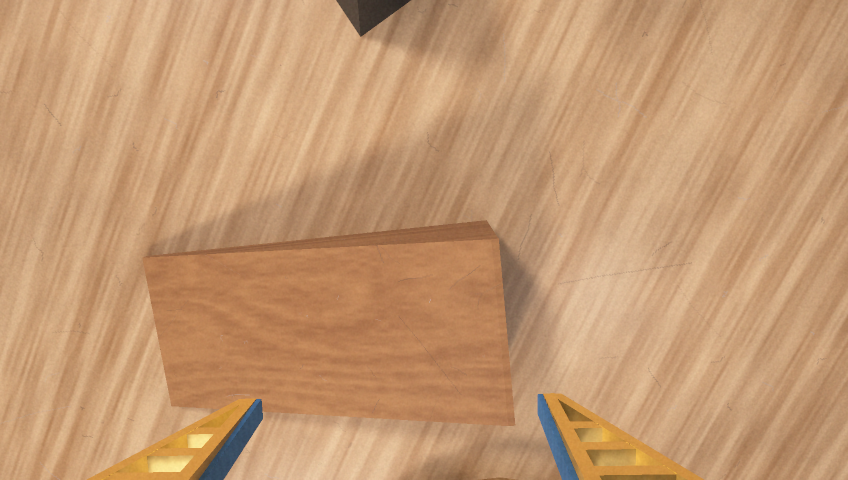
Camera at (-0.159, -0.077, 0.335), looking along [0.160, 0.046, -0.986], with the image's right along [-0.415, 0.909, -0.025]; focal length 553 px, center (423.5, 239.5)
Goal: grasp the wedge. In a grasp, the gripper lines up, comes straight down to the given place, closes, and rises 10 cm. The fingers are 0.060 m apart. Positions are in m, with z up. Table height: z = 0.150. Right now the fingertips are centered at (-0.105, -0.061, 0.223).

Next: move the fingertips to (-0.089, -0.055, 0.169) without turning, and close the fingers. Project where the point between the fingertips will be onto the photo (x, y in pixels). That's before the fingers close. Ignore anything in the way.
(407, 379)

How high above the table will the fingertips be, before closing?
0.019 m

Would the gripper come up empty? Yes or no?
Yes

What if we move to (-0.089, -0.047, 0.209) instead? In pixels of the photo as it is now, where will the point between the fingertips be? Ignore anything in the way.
(429, 457)

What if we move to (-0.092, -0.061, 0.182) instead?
(389, 381)

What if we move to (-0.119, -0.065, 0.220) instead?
(409, 339)

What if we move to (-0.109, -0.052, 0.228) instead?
(441, 419)

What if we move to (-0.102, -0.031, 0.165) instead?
(489, 369)

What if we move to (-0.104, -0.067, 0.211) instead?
(377, 377)

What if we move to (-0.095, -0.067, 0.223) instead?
(356, 432)

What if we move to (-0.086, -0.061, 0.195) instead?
(378, 417)
